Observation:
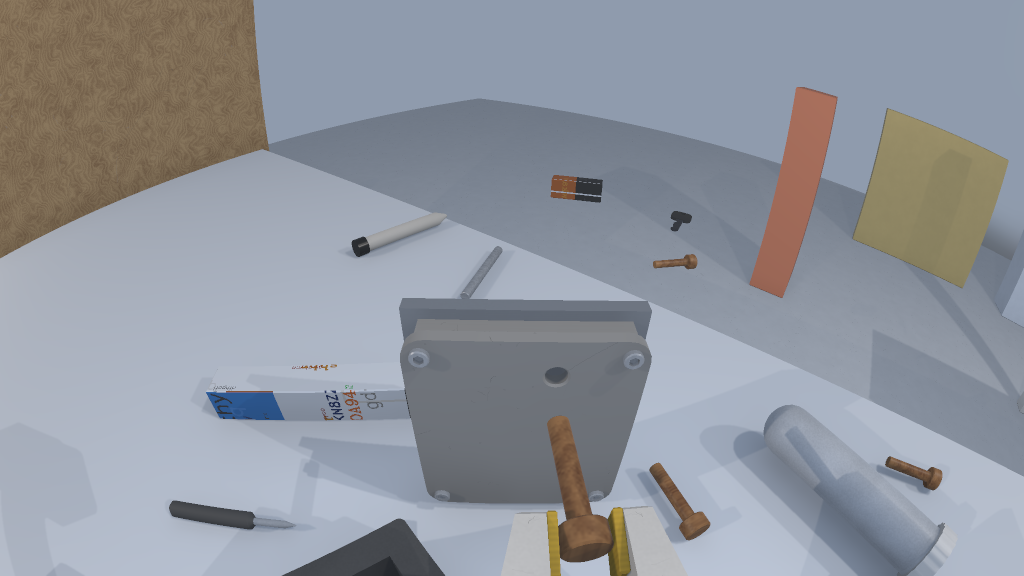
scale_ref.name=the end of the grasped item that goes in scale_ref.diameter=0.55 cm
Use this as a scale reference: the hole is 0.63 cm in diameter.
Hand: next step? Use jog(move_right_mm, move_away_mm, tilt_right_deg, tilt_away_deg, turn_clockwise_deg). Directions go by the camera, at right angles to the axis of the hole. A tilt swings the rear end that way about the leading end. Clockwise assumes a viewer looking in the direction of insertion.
jog(0.9, -0.4, -6, -3, 0)
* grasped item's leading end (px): [557, 422]
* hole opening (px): [556, 377]
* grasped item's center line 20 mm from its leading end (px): [573, 492]
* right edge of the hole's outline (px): [568, 376]
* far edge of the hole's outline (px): [557, 385]
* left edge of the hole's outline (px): [544, 378]
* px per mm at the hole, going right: 3.7
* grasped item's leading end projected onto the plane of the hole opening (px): [553, 378]
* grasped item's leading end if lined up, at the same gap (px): [561, 420]
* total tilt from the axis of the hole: 6.2°
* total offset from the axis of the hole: 1.0 mm
